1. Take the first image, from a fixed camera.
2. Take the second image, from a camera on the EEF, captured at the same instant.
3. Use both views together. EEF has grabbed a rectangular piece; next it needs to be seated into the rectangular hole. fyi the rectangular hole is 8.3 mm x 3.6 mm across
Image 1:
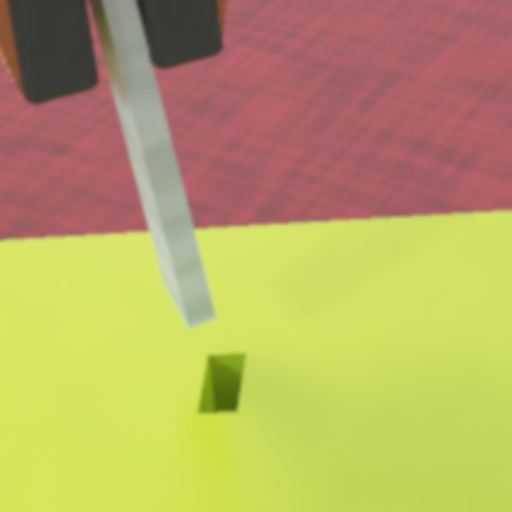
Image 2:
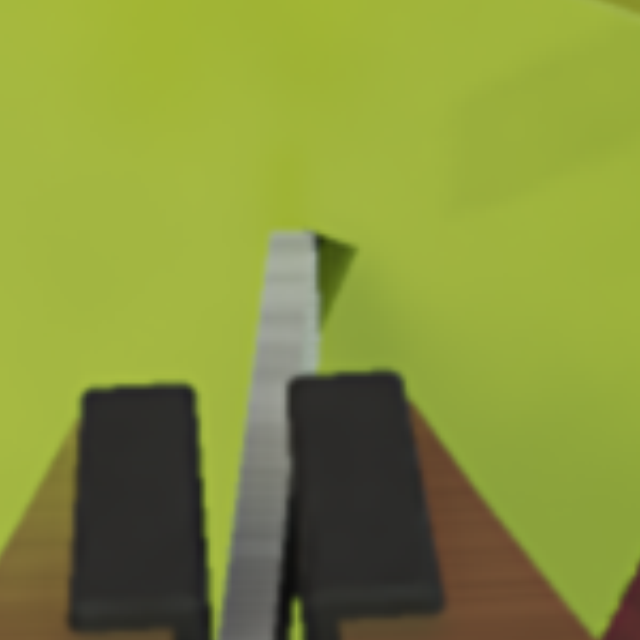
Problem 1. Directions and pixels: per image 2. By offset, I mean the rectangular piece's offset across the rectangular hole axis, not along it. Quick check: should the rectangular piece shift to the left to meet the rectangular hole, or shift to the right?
It should shift to the right.
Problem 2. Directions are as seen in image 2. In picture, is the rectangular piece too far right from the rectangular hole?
No
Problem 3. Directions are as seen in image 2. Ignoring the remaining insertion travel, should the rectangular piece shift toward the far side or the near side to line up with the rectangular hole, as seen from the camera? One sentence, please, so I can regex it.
It should shift toward the far side.
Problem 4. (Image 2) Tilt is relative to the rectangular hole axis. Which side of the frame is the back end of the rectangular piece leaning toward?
Left
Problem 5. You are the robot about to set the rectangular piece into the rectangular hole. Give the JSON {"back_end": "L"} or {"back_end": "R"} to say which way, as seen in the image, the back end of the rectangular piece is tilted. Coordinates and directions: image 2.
{"back_end": "L"}
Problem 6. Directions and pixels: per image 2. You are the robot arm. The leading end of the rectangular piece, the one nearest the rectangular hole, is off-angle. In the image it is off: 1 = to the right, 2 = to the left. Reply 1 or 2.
1
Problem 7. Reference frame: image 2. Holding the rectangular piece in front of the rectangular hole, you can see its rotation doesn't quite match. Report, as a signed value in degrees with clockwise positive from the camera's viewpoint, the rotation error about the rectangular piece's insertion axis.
-24.6 degrees
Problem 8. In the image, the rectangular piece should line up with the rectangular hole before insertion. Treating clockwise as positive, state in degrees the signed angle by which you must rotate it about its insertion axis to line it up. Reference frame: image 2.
+24.6°
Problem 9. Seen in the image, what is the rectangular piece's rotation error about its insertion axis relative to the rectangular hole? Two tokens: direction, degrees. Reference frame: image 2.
anticlockwise 24.6
